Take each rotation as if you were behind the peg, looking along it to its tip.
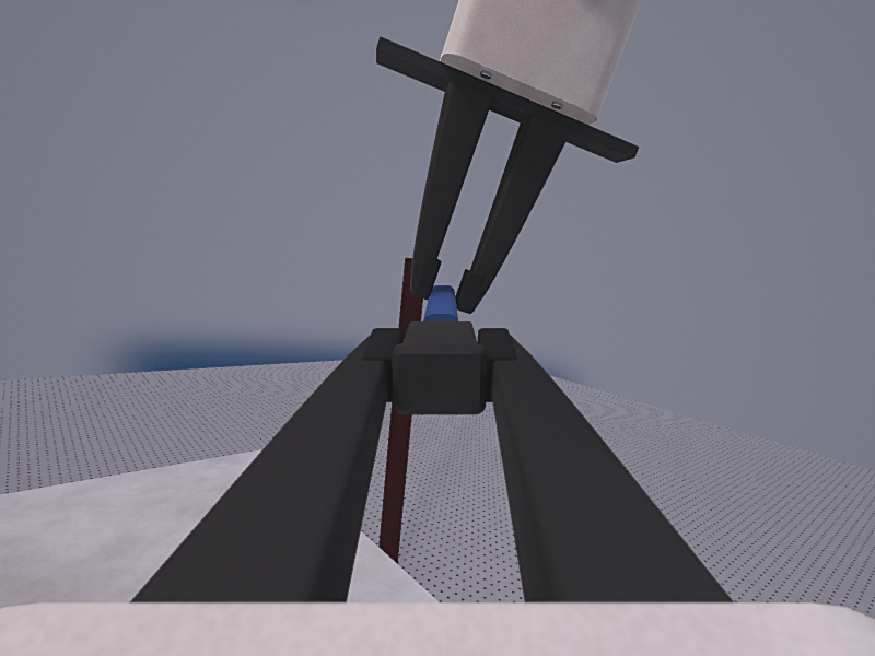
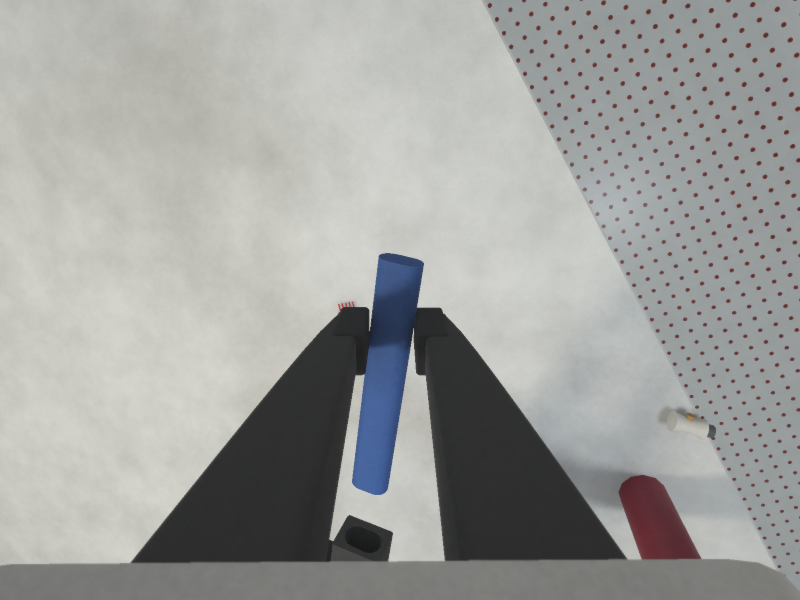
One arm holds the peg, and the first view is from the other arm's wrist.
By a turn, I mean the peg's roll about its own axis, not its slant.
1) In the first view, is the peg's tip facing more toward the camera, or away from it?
toward
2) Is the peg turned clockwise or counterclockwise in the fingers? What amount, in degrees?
19° clockwise
